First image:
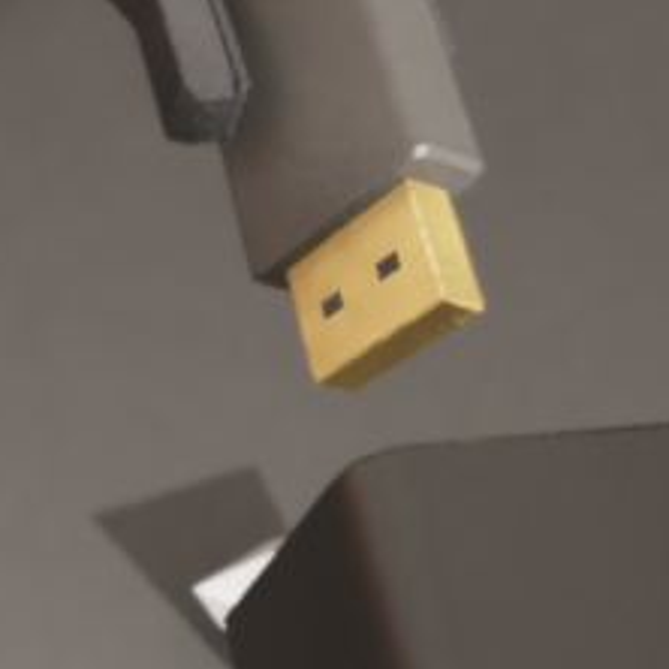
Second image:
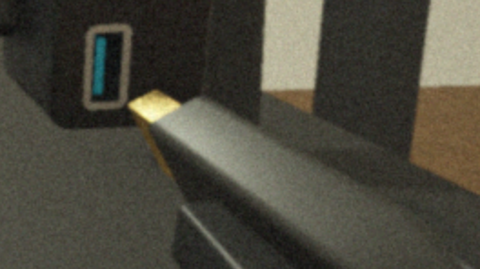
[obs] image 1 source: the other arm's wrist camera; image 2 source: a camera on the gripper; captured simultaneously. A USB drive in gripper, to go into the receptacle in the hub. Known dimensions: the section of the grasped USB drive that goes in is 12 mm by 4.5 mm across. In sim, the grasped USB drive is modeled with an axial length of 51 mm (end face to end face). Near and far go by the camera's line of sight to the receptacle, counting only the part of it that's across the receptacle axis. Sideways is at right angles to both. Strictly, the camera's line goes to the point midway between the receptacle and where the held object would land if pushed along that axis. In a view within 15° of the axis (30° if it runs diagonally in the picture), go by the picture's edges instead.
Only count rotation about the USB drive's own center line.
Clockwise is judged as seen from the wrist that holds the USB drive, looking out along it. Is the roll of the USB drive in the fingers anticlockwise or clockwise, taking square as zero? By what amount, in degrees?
28° anticlockwise
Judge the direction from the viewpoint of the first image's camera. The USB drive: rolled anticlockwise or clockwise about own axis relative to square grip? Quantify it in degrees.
28° clockwise
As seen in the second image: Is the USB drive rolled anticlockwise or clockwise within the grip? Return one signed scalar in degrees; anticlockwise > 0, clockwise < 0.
28
